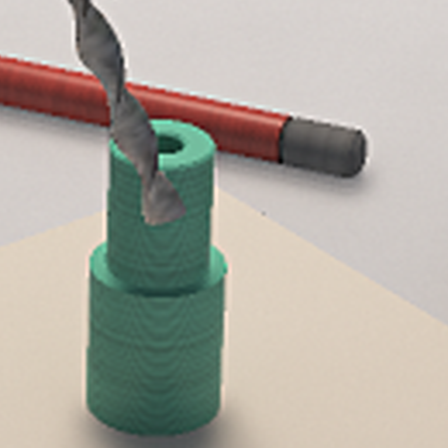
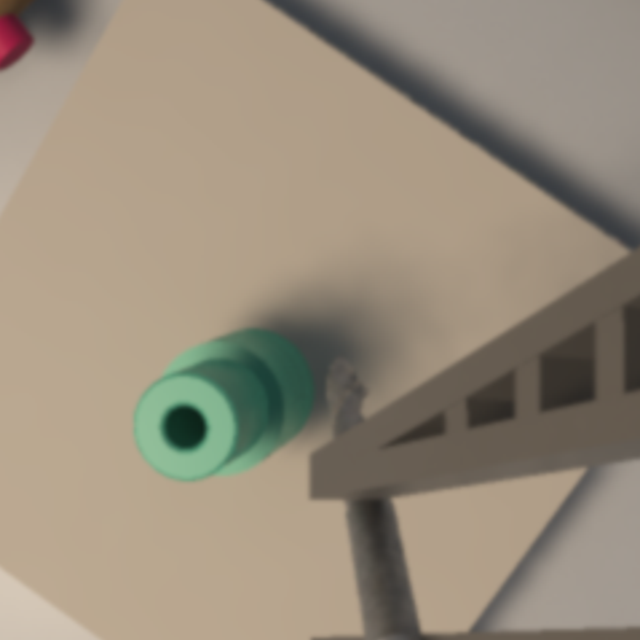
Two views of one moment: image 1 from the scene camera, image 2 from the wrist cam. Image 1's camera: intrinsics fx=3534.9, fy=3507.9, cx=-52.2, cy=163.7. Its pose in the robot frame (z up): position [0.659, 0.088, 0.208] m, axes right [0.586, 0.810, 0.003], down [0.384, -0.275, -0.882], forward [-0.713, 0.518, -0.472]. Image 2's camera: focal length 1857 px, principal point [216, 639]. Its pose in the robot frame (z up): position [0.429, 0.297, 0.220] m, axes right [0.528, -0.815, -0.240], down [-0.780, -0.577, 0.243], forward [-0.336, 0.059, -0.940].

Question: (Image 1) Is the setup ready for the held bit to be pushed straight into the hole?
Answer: No. Swing the held bit's back end 19 deg right and 9 deg away from the camera, pivoting on its leading end. Shift the held bit 1 mm left and 20 mm away from the camera. Then slide it straight in.
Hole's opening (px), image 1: [162, 142]
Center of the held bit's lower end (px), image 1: [166, 216]
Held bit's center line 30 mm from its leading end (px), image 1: [83, 10]
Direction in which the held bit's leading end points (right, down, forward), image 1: [0.34, 0.76, 0.55]
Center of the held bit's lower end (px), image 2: [345, 375]
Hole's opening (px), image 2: [184, 427]
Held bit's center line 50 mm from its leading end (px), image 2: [384, 589]
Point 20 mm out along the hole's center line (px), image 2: [136, 453]
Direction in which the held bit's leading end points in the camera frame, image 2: [-0.01, -0.50, 0.87]
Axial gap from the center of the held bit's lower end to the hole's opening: 1 mm
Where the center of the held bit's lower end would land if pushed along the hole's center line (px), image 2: [346, 374]
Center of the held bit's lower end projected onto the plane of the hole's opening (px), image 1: [166, 224]
